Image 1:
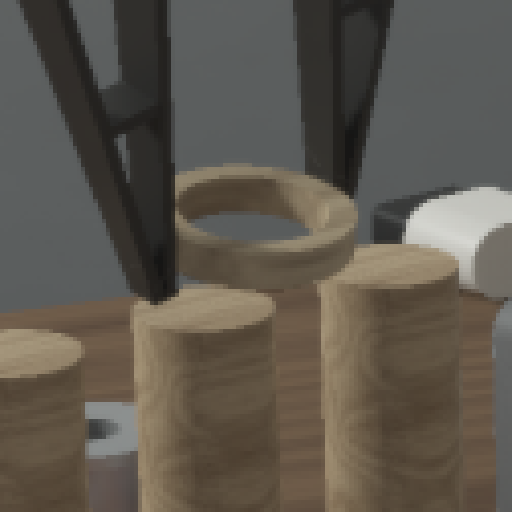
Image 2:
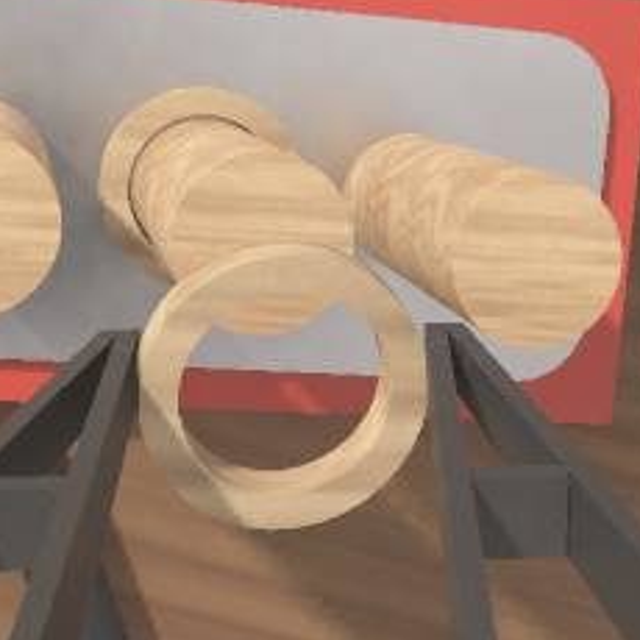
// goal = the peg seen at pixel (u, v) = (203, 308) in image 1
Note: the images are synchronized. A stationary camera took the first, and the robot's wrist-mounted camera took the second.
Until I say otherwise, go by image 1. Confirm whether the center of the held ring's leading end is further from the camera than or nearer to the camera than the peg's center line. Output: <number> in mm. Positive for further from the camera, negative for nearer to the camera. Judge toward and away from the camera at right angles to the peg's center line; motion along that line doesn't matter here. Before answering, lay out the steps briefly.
Leading end at (249, 245), peg at (203, 308)
Gap along the axis ≈ 10.8 mm
Pushed straight on, it lands at (252, 328)
Its miss has a component of 21.9 px nearer to the camera
Scale that way ≈ 2.55 px/mm
Offset = 21.9 / 2.55 = 8.6 mm
=> -8.6

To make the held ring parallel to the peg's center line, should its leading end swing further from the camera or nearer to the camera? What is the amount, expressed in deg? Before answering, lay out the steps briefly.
If it were straight, the held ring would be seen about 72° from end-on
It's seen about 65° from end-on
Its rear end leans 72 - 65 = 7° nearer to the camera, so its leading end points further from the camera
=> nearer, 7°

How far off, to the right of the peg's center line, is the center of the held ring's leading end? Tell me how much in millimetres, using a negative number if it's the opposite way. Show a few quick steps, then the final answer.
Leading end at (249, 245), peg at (203, 308)
Gap along the axis ≈ 10.8 mm
Pushed straight on, it lands at (252, 328)
Its miss has a component of 48.4 px to the right
Scale that way ≈ 7.95 px/mm
Offset = 48.4 / 7.95 = 6.1 mm
=> +6.1

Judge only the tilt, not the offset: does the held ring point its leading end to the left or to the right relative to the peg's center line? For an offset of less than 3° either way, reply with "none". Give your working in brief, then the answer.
Leading end at (249, 245)
10 mm back along its center line: (254, 172)
If it were straight, that would be at (247, 169)
The difference has a component of 7.3 px to the right
At about 8.07 px/mm, that's 7.3 / 8.07 = 0.9 mm
Its rear end leans asin(0.9 / 10) = 5° that way, so its leading end points to the left
=> left
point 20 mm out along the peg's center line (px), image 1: (197, 157)
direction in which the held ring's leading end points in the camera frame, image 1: [-0.04, 0.94, 0.35]
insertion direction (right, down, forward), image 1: [0.04, 0.97, 0.23]
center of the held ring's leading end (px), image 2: (277, 374)
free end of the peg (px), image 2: (263, 244)
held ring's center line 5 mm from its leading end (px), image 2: (286, 395)
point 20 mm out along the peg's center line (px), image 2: (298, 276)
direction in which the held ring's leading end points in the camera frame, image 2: [-0.22, -0.26, 0.94]
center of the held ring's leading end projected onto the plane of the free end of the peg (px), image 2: (260, 350)
